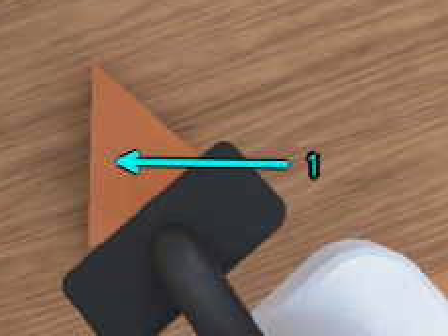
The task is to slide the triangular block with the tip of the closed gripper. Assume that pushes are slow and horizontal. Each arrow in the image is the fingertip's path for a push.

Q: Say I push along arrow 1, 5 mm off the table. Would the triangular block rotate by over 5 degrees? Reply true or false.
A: true
